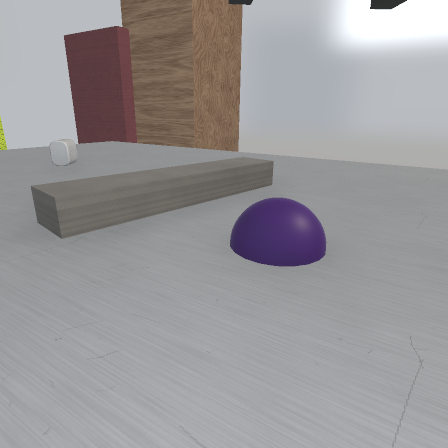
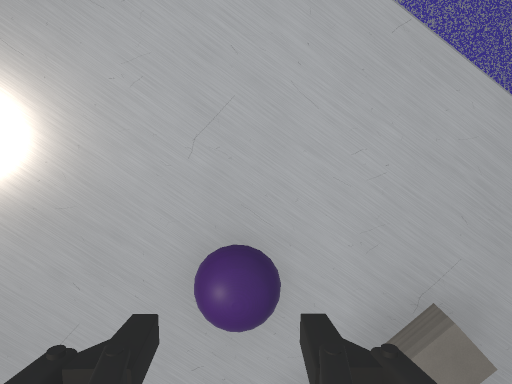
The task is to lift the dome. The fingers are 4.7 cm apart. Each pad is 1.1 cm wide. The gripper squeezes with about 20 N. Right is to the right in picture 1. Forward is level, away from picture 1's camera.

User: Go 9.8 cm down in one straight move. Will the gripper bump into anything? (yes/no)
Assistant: no
